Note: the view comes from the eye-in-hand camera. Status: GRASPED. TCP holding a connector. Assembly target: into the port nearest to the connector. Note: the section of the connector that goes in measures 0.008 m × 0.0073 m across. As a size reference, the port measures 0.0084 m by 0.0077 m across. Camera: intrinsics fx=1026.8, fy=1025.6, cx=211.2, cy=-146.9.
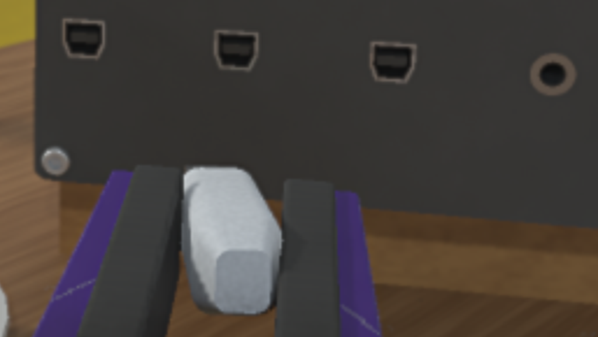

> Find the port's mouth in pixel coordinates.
x=235, y=50
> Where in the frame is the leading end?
x=208, y=188
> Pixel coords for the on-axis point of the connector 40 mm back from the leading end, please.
x=238, y=268
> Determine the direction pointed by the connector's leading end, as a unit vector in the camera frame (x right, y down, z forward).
[-0.10, 0.07, 0.99]
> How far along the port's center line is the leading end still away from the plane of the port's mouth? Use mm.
60.1 mm
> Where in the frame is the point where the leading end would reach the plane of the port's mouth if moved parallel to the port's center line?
x=235, y=50
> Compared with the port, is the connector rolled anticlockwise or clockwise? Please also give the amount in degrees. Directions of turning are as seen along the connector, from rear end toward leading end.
0 degrees
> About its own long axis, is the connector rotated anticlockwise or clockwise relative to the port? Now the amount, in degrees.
0 degrees
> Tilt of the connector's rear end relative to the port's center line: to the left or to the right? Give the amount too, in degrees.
Right, 8 degrees
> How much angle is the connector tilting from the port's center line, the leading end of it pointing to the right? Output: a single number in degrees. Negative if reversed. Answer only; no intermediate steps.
-8
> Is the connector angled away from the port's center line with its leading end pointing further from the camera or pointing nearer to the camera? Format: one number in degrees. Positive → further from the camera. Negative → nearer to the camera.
17
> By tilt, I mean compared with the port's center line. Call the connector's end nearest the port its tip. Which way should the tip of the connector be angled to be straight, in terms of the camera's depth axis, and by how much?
Toward the camera, 17°
